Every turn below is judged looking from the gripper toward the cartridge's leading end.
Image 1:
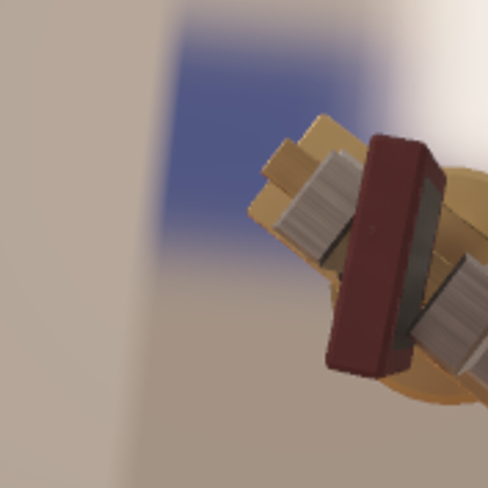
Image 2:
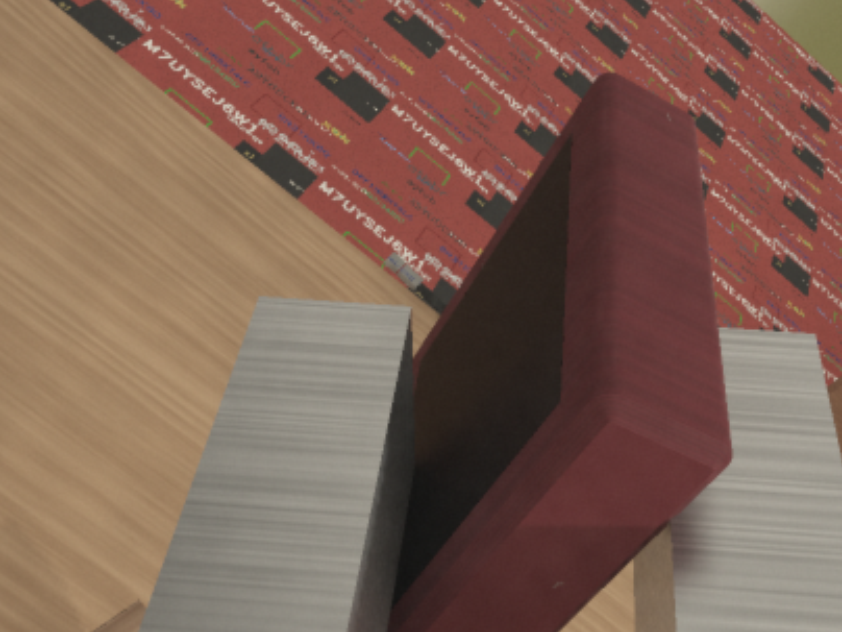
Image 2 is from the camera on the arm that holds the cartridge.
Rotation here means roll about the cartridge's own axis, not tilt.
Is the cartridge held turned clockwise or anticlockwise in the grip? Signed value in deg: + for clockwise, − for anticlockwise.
26
